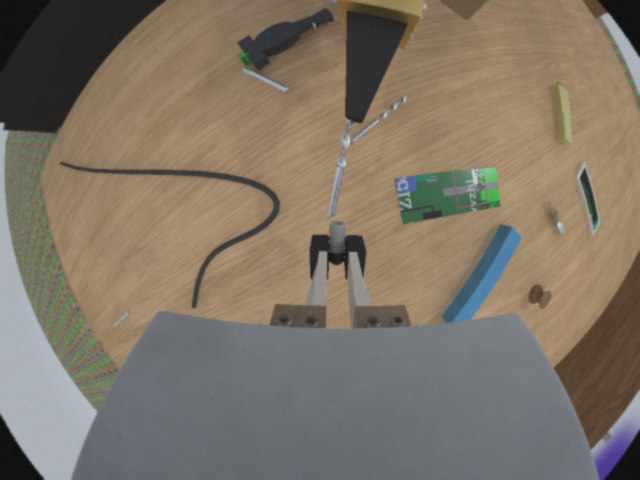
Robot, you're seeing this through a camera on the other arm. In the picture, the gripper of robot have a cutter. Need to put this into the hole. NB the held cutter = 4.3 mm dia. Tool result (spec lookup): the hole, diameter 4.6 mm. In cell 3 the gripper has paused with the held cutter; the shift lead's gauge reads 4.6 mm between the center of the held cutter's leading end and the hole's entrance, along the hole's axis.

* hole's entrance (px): (337, 223)
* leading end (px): (330, 215)
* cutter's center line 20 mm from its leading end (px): (338, 177)
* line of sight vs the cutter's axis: 67°
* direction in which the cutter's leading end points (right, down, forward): [-0.17, 0.85, 0.50]
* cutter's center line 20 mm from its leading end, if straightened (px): (331, 176)
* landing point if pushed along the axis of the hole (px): (330, 224)

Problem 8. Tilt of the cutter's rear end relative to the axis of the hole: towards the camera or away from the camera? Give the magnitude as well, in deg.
4° towards

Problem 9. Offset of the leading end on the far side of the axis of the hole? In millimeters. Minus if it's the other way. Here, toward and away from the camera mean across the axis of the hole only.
-2
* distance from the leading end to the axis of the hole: 4 mm
